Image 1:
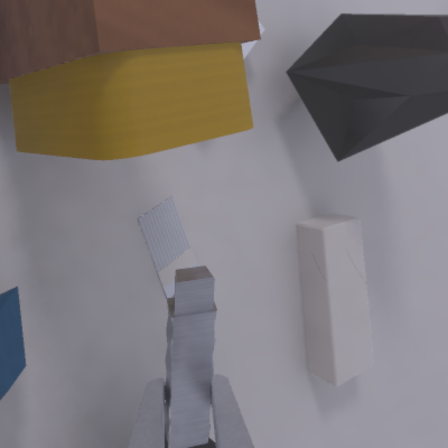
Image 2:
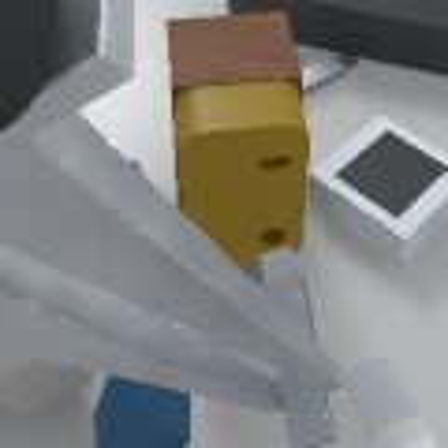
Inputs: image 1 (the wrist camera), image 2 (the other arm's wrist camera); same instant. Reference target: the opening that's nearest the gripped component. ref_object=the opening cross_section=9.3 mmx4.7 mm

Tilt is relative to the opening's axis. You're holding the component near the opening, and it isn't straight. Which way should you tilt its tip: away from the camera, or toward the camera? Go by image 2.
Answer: away

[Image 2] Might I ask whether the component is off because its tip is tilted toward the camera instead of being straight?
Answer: Yes

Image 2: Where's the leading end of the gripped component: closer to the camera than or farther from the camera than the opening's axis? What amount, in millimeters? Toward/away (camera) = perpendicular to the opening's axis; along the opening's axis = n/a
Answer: 0.3 mm farther

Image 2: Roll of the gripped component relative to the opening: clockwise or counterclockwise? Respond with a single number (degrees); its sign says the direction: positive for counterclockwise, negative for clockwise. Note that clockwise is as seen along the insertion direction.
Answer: 25.0

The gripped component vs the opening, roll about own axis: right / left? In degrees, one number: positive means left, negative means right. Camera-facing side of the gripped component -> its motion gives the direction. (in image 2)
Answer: 25.0

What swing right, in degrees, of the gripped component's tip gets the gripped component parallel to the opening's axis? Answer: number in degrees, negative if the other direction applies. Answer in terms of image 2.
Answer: 0.0

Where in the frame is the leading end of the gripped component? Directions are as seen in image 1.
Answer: (193, 273)

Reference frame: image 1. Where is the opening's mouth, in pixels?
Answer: (189, 133)

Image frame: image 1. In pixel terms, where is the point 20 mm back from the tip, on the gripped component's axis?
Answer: (189, 350)

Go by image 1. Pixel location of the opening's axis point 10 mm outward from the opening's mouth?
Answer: (195, 178)

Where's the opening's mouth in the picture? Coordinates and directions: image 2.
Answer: (274, 163)

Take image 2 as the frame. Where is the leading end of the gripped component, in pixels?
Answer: (278, 251)

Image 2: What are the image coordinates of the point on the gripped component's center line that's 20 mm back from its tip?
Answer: (293, 333)

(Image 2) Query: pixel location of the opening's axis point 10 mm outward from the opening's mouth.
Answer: (280, 190)

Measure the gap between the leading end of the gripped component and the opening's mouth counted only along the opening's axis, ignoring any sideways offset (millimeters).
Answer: 29.5

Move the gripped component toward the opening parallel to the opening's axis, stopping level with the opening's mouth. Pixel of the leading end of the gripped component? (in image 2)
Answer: (262, 166)

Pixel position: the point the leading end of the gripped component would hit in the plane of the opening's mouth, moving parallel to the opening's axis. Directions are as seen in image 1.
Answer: (174, 136)

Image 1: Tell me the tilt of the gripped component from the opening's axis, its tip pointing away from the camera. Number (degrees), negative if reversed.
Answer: -18.2

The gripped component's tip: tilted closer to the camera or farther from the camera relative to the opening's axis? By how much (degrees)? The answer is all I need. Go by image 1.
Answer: 18.2 degrees closer
